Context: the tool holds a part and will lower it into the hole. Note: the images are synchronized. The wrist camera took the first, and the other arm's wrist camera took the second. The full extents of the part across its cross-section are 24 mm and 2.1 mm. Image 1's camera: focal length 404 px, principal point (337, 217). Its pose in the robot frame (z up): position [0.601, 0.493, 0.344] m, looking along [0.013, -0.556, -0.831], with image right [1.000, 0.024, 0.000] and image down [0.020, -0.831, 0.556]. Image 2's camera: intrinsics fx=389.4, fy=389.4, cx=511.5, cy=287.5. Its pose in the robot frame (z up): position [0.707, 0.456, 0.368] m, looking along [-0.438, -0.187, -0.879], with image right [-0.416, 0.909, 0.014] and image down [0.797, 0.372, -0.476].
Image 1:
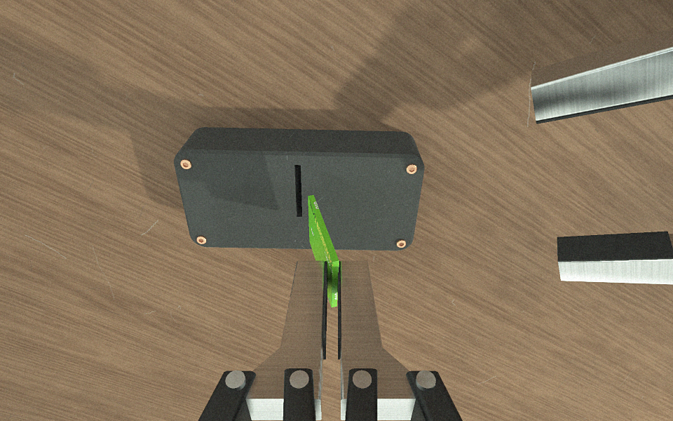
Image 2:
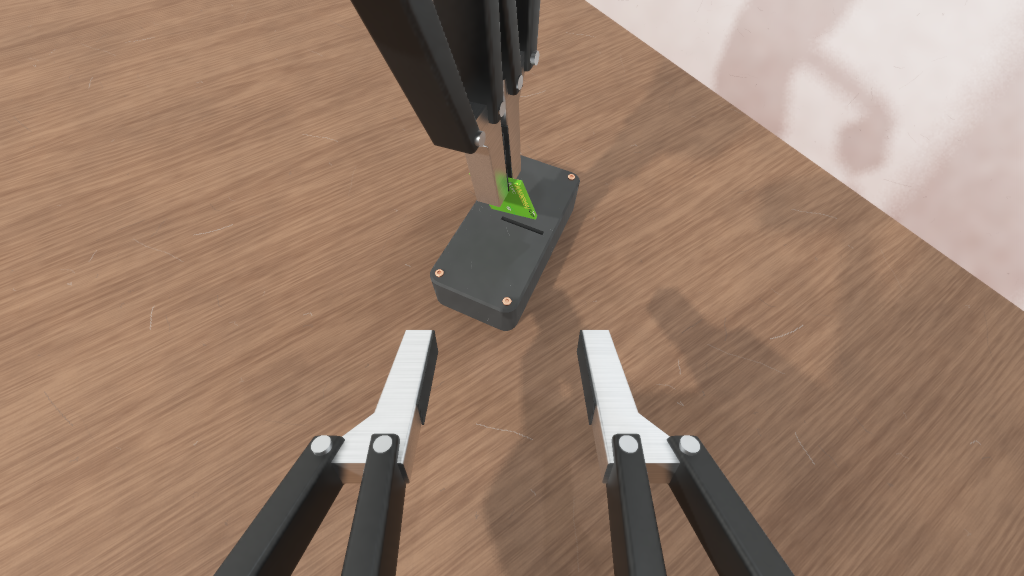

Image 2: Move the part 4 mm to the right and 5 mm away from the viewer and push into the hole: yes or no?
No. Swing the part's tail end 15.0° to the right and 12.2° away from the viewer, pivoting on its leading end. Then make that move, and guide it straight in.
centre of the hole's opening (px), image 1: (298, 192)
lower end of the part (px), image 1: (311, 219)
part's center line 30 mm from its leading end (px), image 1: (333, 281)
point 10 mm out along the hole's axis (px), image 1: (296, 205)
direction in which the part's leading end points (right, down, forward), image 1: [-0.28, -0.67, 0.69]
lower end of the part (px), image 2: (514, 212)
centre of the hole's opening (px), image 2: (522, 225)
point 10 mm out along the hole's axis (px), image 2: (522, 213)
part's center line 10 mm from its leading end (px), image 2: (508, 202)
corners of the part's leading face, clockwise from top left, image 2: (493, 205), (537, 216), (535, 219), (491, 208)
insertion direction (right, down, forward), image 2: [-0.01, 0.48, 0.88]
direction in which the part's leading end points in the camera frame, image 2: [0.25, 0.28, 0.93]
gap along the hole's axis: 16 mm
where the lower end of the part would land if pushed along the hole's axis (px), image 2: (513, 232)
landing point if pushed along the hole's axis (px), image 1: (313, 197)
